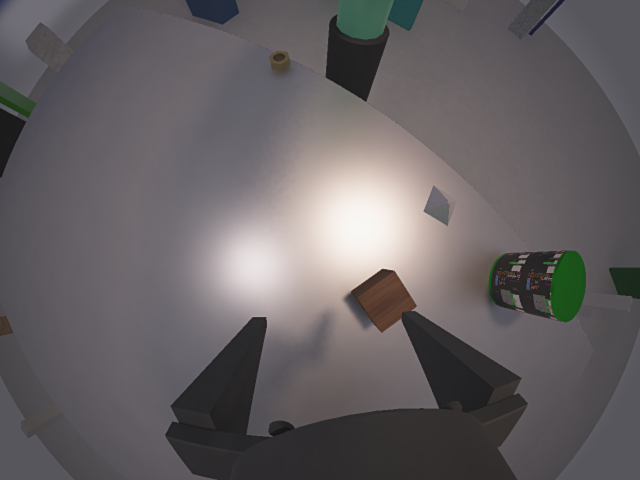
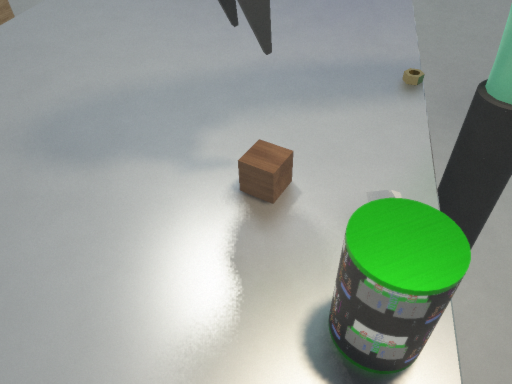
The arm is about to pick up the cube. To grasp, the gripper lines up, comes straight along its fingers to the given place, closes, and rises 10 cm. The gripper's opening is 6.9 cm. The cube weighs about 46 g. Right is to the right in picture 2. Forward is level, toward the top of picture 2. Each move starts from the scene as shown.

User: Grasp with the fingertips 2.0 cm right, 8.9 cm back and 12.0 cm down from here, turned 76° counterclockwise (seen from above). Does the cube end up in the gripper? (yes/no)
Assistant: no

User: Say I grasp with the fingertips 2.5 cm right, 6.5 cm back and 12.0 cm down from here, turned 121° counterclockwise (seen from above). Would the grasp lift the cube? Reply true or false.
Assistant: true

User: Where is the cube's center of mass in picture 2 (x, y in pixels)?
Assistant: (266, 171)

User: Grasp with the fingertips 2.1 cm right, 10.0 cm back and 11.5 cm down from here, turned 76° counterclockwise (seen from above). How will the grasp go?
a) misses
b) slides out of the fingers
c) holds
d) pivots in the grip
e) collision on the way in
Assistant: a

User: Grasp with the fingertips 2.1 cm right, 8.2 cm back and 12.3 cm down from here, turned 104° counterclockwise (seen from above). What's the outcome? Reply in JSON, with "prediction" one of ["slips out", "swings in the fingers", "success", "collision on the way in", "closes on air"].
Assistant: {"prediction": "slips out"}

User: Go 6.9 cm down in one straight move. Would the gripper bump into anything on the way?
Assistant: No

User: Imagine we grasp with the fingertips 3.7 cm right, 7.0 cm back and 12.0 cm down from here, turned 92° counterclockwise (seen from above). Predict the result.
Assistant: It slips out as the fingers close.

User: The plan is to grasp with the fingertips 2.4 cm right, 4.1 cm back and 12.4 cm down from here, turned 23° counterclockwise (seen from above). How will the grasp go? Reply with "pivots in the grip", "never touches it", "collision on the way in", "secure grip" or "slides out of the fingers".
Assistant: secure grip

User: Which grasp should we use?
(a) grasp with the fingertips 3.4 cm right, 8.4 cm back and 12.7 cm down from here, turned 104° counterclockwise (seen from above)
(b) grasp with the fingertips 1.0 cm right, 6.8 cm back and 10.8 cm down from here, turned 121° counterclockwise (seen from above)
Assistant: (b)

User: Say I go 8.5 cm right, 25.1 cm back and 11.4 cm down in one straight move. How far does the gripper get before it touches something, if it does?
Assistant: About 18.7 cm

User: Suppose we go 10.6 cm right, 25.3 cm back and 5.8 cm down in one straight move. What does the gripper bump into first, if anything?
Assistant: The can

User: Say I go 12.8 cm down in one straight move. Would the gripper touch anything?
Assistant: Yes.

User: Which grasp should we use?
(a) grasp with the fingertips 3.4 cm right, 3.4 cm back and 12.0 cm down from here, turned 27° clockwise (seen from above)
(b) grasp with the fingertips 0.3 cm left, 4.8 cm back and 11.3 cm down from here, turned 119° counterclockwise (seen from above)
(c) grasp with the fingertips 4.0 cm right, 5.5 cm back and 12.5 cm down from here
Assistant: (b)
